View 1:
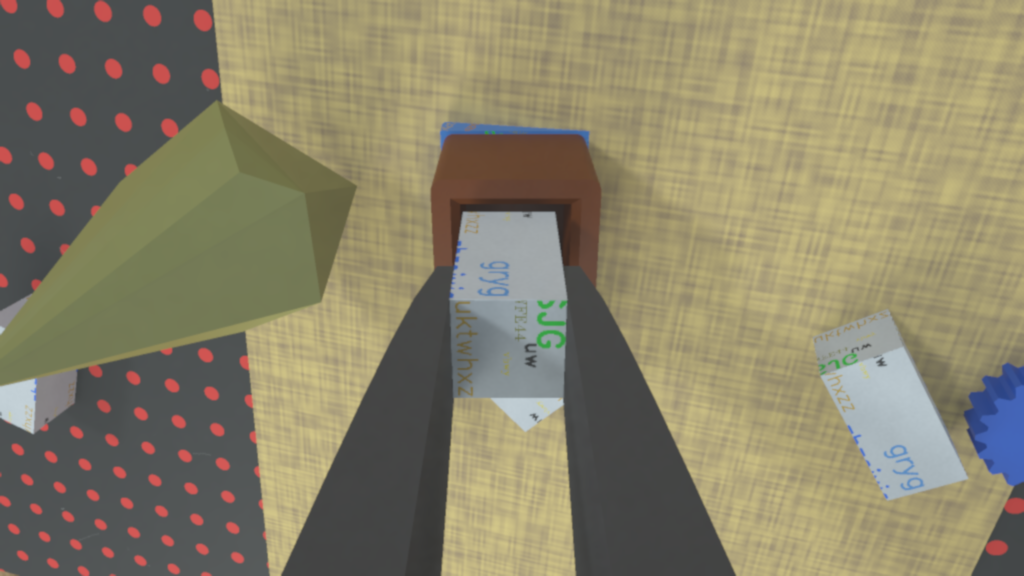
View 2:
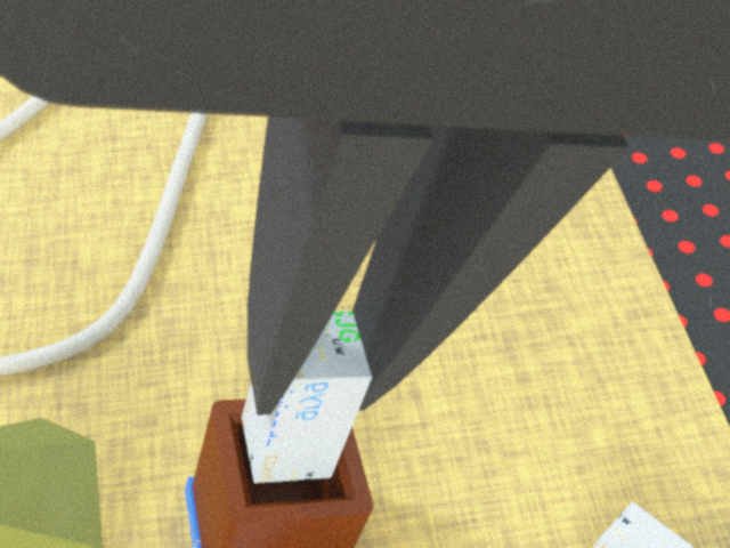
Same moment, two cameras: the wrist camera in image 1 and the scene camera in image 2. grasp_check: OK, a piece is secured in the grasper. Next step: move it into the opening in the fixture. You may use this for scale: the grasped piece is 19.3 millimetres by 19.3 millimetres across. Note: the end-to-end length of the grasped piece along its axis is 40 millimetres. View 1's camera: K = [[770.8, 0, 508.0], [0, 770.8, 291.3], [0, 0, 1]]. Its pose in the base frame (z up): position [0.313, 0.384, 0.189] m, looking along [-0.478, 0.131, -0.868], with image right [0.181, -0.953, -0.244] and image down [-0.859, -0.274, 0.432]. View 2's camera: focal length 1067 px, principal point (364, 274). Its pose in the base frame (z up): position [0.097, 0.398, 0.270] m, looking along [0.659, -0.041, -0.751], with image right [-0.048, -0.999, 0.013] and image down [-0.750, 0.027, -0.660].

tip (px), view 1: (508, 254)
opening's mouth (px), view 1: (515, 258)
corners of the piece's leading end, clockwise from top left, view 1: (463, 211), (554, 212), (552, 294), (465, 293)
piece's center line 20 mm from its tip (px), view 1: (508, 296)
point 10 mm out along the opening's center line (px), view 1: (516, 278)
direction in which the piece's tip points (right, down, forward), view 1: [0.00, -0.45, 0.89]
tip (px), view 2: (285, 447)
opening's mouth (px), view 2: (291, 455)
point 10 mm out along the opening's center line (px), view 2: (299, 432)
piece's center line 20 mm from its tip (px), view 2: (302, 398)
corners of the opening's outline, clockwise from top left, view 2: (237, 418), (327, 414), (347, 493), (252, 500)
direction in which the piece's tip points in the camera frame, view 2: [-0.25, 0.68, 0.69]
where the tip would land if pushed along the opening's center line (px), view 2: (284, 450)
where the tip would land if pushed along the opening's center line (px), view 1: (508, 251)

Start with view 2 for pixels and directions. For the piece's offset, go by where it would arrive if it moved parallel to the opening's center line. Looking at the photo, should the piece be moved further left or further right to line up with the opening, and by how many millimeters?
Further right, 2.1 mm

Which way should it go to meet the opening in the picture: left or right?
Right

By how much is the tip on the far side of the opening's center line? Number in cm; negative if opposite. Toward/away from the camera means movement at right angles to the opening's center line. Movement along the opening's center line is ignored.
+0.08

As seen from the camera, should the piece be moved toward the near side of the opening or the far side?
near

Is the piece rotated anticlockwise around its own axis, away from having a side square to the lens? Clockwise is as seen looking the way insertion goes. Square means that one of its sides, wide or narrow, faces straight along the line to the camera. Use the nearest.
yes

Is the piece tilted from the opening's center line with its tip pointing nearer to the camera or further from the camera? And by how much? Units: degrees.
0°

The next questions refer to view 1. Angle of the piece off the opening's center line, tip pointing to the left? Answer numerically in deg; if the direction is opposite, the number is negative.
0
